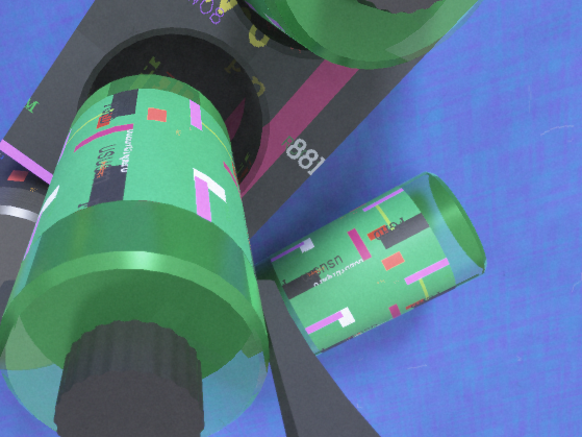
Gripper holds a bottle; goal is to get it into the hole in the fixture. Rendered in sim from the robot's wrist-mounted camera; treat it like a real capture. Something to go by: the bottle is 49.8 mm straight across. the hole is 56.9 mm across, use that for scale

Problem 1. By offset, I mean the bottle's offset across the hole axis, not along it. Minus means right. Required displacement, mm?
-7.5 mm
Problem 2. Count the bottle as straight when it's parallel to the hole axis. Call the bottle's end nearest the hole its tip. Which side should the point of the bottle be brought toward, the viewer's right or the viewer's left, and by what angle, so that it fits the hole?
The viewer's left, 2°
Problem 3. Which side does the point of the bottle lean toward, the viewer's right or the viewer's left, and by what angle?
The viewer's right, 2°
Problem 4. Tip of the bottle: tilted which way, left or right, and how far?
2° to the right
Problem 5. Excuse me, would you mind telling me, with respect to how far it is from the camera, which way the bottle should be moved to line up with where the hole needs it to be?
Nearer the camera
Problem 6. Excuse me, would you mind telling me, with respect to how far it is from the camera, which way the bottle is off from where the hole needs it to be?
Too far from the camera
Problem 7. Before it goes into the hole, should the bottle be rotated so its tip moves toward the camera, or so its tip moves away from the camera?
It should be rotated so its tip moves away from the camera.
